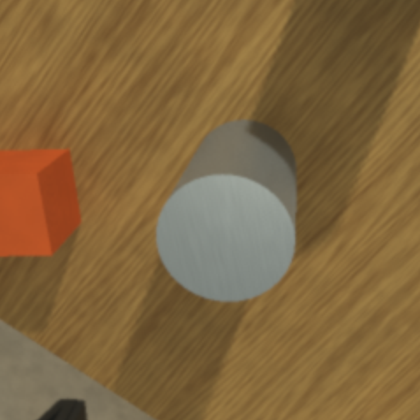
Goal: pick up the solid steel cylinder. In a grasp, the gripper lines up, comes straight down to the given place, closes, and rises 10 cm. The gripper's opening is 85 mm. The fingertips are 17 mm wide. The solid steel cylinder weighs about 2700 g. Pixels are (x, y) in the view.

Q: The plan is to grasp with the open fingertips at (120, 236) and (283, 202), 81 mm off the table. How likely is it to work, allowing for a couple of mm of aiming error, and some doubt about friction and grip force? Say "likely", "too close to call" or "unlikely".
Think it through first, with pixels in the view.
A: Way in: a finger hits the solid steel cylinder at (280, 204).
Answer: unlikely
